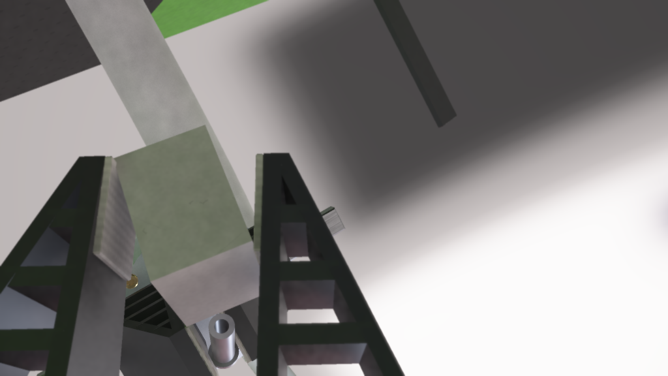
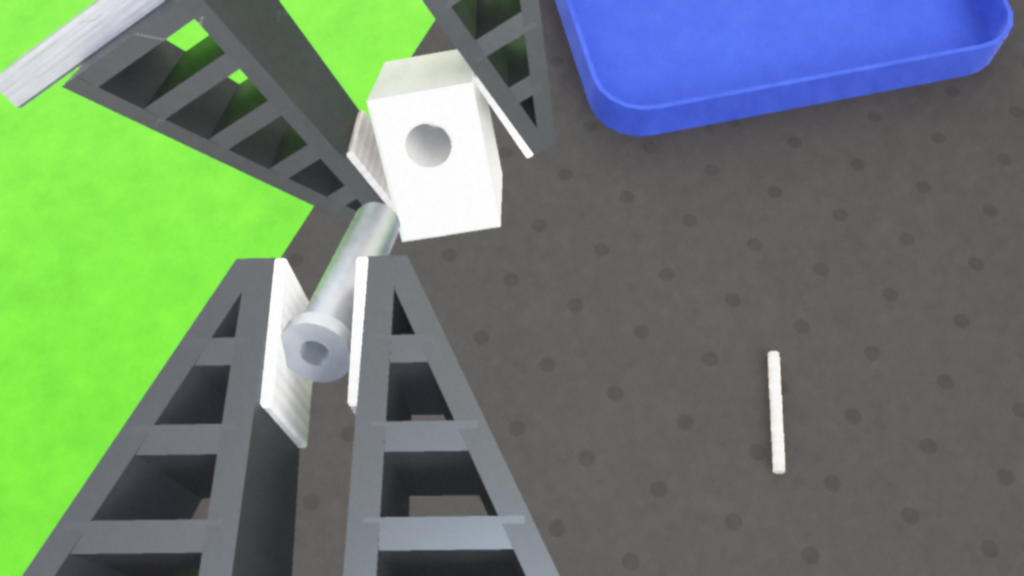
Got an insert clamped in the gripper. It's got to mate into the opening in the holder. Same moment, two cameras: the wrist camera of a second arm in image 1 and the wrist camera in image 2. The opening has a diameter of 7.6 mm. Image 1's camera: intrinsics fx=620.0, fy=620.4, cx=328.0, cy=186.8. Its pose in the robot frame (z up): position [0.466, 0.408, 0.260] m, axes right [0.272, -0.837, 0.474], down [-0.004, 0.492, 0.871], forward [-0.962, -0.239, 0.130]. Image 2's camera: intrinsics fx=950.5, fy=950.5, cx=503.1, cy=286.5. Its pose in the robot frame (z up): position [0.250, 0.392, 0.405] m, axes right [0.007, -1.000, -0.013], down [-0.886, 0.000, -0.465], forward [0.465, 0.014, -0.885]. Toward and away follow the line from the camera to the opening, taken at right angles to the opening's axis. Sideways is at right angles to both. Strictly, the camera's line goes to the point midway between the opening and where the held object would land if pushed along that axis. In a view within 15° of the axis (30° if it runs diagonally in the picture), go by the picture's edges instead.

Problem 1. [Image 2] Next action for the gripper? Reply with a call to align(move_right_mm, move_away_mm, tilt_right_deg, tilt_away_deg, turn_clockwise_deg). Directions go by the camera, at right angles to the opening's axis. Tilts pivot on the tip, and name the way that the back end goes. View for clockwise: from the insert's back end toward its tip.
align(4.1, -1.4, 5, -9, 0)
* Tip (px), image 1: (221, 326)
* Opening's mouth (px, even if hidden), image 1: (213, 271)
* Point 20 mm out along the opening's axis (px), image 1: (231, 304)
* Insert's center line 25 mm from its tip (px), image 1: (223, 350)
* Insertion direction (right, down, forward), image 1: [-0.04, -0.49, -0.87]
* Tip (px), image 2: (377, 222)
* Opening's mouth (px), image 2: (427, 147)
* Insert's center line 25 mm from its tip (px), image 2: (323, 335)
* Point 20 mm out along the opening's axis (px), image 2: (416, 195)
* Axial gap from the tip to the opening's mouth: 29 mm
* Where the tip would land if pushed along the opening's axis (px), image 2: (401, 148)
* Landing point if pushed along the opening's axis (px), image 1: (193, 282)
